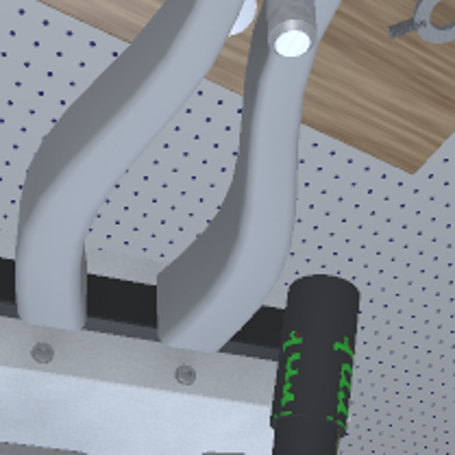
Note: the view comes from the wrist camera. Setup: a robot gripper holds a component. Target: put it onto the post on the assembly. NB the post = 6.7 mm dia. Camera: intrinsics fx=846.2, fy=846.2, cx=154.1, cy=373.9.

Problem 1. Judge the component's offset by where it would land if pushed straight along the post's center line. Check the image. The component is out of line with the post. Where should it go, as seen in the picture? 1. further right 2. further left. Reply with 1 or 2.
2
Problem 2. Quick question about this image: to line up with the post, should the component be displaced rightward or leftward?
It should be displaced leftward.
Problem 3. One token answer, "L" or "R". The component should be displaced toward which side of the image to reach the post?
L
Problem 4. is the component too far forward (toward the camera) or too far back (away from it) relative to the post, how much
too far back, 26.8 mm
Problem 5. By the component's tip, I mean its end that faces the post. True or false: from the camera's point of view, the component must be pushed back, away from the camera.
False
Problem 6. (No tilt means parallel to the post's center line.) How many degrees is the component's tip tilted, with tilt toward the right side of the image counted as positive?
9°
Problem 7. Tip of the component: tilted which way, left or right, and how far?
9° to the right
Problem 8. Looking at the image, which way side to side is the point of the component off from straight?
Right
